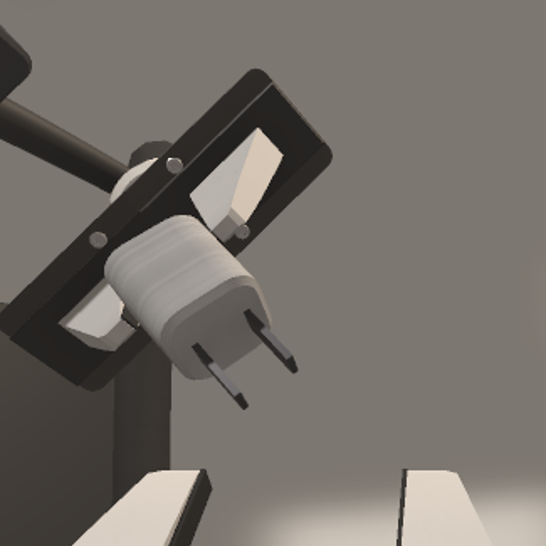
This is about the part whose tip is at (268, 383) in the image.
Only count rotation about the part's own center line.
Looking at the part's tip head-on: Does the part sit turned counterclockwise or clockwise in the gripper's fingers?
Clockwise

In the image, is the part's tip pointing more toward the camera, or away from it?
Toward
